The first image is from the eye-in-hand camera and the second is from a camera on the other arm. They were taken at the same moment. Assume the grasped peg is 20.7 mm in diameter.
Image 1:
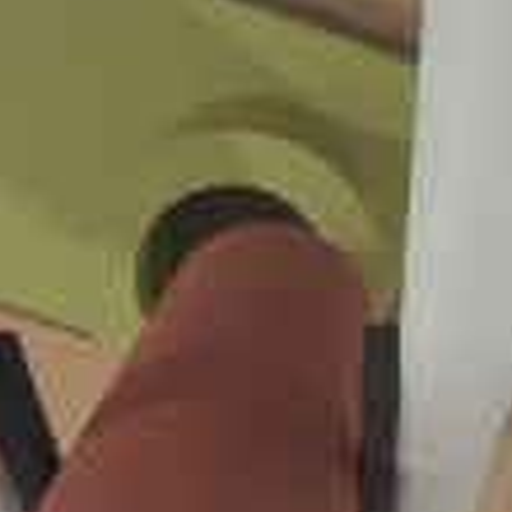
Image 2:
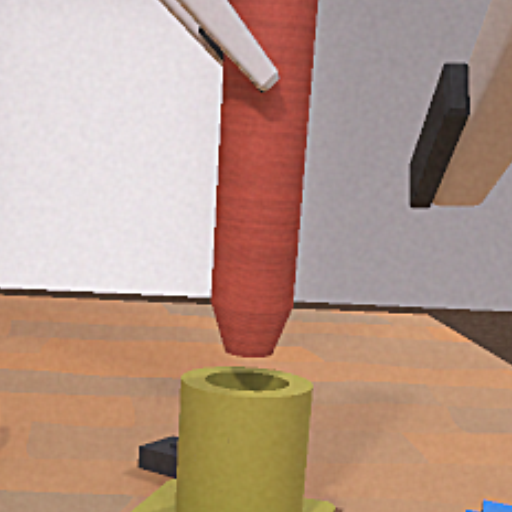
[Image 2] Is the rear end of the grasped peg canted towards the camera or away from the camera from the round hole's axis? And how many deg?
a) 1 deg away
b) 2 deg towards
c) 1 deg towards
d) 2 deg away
b
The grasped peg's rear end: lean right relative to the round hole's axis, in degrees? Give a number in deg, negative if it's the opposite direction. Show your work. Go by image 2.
Tip at (248,351)
50 mm back along its center line: (262,145)
If it were straight, that would be at (261,145)
The difference has a component of 1.0 px right
At about 4.2 px/mm, that's 1.0 / 4.2 = 0.2 mm
Its rear end leans asin(0.2 / 50) = 0° that way
Answer: 0
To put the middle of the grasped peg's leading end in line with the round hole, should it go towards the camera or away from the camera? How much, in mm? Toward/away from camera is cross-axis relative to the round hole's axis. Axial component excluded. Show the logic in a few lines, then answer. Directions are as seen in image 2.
Image 2: tip at (248,351), round hole at (247,381)
Image 1: tip at (278,294), round hole at (230,277)
Let g be the gap along the axis, d the offset away from image 2's camera, and s the offset to the right in image 2
s ≈ 0.0 mm
In image 2 it looks 7.4 mm out along the axis: 0.97 g + 0.22 d = 7.4
In image 1 it looks 5.3 mm across the axis (right is positive): 0.98 d + 0.19 s = 5.3
Solving: g = 6.4 mm, d = 5.4 mm
Answer: 5.4 mm towards
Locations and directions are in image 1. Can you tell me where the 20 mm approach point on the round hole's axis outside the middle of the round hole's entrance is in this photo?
(217,322)
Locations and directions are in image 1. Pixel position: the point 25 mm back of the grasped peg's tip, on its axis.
(257,356)
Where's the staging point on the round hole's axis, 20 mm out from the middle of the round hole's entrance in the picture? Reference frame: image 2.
(252,301)
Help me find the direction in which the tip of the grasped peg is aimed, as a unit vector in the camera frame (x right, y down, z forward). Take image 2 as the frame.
[-0.07, 0.93, 0.35]
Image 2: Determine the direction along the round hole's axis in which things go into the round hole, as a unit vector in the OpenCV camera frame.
[-0.07, 0.95, 0.31]
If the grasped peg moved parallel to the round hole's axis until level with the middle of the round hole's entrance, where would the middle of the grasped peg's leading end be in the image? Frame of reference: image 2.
(247,376)
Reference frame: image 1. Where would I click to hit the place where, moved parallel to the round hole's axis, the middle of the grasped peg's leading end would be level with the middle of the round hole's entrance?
(280,281)
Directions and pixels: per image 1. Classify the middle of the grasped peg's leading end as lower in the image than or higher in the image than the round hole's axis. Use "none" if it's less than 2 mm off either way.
none
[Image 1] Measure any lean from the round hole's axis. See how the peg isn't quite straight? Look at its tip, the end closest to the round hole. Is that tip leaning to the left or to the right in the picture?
Right
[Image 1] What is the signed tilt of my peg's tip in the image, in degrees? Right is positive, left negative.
2°
